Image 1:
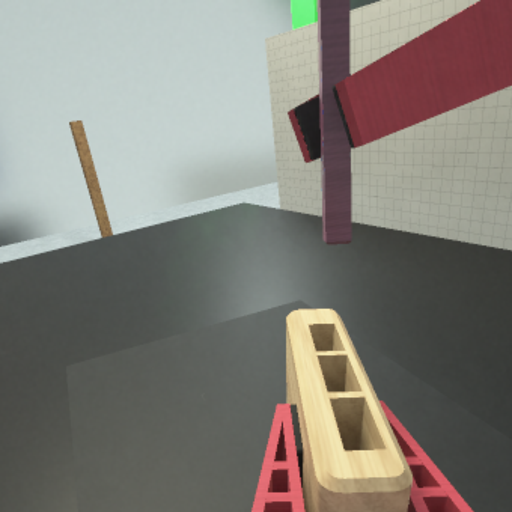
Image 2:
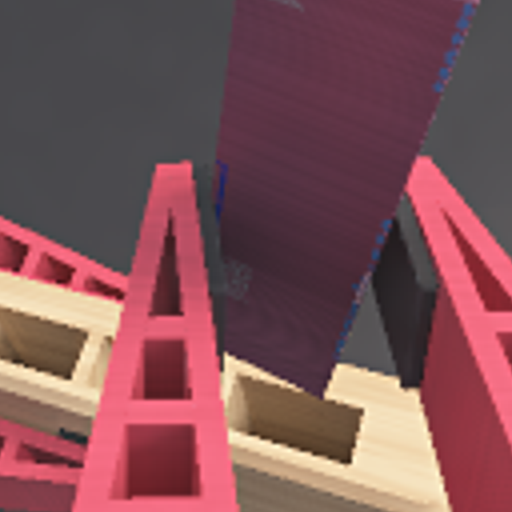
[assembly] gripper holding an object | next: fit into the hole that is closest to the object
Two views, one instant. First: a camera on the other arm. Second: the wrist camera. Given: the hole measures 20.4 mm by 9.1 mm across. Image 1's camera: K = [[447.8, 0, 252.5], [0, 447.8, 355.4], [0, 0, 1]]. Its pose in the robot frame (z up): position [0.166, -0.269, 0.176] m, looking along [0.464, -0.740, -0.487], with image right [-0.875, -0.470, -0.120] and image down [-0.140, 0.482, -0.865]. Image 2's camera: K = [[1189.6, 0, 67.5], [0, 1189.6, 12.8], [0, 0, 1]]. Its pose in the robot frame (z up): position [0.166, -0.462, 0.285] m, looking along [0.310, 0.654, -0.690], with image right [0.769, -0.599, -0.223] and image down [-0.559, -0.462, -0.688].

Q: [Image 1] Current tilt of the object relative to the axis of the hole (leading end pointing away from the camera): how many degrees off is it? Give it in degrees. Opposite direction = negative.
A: -11

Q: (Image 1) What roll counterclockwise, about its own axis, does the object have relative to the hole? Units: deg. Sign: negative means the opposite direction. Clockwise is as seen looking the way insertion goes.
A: -6

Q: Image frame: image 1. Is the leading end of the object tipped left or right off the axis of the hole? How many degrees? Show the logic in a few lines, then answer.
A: Leading end at (336, 242)
50 mm back along its center line: (333, 47)
If it were straight, that would be at (347, 35)
The difference has a component of 13.7 px left
At about 4.04 px/mm, that's 13.7 / 4.04 = 3.4 mm
Its rear end leans asin(3.4 / 50) = 4° that way, so its leading end points right
Final answer: right, 4°

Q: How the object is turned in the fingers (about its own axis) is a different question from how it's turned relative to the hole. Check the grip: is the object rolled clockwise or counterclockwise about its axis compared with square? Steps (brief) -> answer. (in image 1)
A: Across its leading end, its midline runs from (326, 243) to (346, 242)
Square in the fingers, that would run from (328, 243) to (344, 241)
So it's rolled about 28° clockwise
Final answer: clockwise

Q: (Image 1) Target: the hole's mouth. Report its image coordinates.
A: (325, 336)

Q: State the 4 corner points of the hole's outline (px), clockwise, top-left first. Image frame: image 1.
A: (308, 324), (334, 323), (345, 350), (315, 351)

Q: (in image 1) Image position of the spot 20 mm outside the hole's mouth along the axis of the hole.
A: (328, 277)

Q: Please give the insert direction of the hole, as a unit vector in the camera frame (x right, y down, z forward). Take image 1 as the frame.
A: [0.04, 0.88, 0.47]

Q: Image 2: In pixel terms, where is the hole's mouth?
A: (291, 417)

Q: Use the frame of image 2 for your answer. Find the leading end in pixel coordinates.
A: (266, 347)

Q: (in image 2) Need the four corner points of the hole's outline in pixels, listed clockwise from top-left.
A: (236, 372), (364, 408), (350, 466), (219, 426)

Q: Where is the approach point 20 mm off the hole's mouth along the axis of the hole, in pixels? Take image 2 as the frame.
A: (277, 365)

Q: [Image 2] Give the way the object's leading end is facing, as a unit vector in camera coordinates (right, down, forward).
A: [0.04, 0.60, 0.80]

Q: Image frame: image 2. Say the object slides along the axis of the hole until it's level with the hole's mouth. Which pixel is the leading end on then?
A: (288, 430)

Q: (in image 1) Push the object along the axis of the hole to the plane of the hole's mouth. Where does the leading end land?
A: (331, 336)

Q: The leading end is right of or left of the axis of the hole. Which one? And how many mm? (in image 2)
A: left, 0.9 mm
